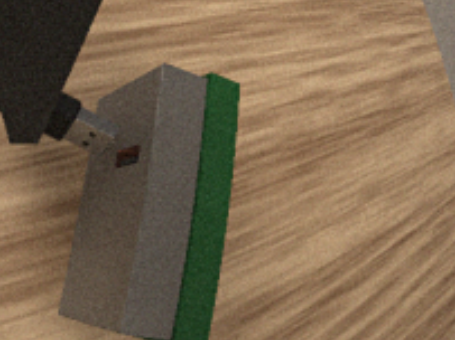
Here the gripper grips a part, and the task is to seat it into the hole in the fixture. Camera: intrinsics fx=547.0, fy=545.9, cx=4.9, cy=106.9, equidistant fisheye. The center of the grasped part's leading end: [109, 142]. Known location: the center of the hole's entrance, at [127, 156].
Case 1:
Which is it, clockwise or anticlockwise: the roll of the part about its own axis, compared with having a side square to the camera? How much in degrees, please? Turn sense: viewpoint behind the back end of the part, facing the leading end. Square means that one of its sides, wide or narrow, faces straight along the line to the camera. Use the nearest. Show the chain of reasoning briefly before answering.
Across its leading end, its midline runs from [107, 148] to [112, 135]
Square to the camera, that would run from [105, 149] to [113, 134]
So it's rolled about 34° anticlockwise
Answer: 34° anticlockwise
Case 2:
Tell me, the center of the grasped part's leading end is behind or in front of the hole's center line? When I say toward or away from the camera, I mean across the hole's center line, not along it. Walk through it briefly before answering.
Leading end at [109, 142], hole at [127, 156]
Gap along the axis ≈ 2.8 mm
Pushed straight in, it lands at [118, 144]
Its miss has a component of 12.1 px away from the viewer
Scale that way ≈ 1.6 px/mm
Offset = 12.1 / 1.6 = 7.6 mm
Answer: behind
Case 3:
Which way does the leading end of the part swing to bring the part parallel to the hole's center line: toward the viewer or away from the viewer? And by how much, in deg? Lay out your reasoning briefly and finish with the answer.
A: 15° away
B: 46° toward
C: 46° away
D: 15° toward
If it were straight, the part would be seen about 66° from end-on
It's seen about 81° from end-on
Its back end leans 81 - 66 = 15° away from the viewer, so its leading end points toward the viewer
Answer: A
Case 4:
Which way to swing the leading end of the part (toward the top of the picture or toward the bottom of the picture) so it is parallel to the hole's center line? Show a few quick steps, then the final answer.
Leading end at [109, 142]
10 mm back along its center line: [77, 125]
If it were straight, that would be at [77, 132]
The difference has a component of 6.7 px toward the top of the picture
At about 3.67 px/mm, that's 6.7 / 3.67 = 1.8 mm
Its back end leans asin(1.8 / 10) = 10° that way, so its leading end points toward the bottom of the picture
Answer: up
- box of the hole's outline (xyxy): [114, 143, 140, 168]
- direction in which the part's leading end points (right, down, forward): [0.89, 0.45, -0.05]
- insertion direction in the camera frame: [0.93, 0.28, 0.22]
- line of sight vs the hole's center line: 63°
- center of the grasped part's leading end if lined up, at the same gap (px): [118, 153]
